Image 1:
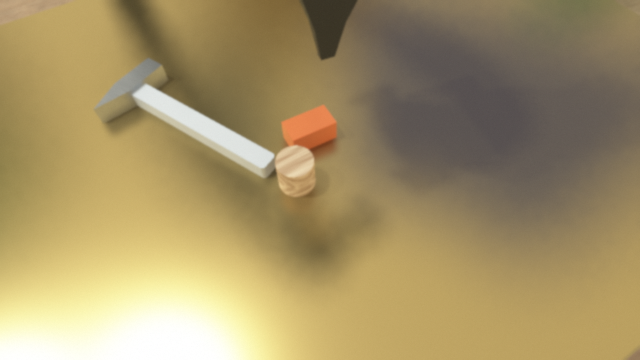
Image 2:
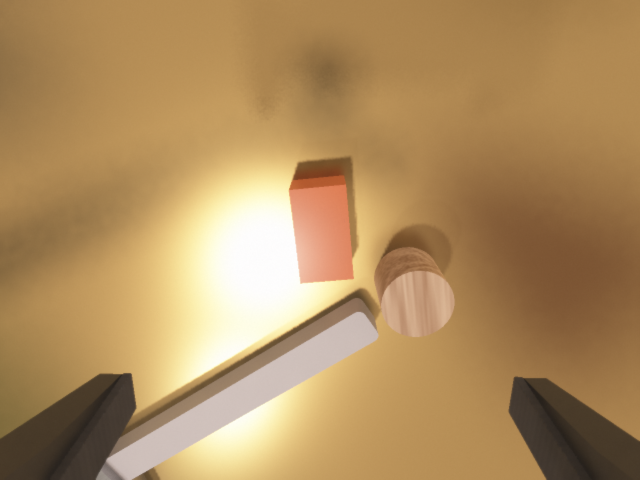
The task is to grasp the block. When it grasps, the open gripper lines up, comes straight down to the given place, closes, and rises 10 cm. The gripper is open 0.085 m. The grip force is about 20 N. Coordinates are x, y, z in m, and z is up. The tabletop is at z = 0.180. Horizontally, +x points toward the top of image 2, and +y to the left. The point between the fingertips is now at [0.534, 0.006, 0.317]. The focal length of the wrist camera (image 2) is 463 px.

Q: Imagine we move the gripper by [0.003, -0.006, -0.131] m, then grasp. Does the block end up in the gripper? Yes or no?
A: Yes

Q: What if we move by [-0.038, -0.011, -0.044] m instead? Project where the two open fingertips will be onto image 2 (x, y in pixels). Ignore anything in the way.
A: [229, 403] and [478, 405]

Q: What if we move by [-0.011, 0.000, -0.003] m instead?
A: [146, 419] and [499, 423]

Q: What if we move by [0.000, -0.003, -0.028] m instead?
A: [185, 329] and [485, 331]

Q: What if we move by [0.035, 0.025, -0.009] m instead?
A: [17, 231] and [399, 234]

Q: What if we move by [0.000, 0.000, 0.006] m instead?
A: [125, 406] and [520, 410]

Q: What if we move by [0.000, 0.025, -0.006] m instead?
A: [39, 373] and [393, 376]

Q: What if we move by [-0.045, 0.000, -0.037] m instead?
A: [194, 433] and [450, 436]
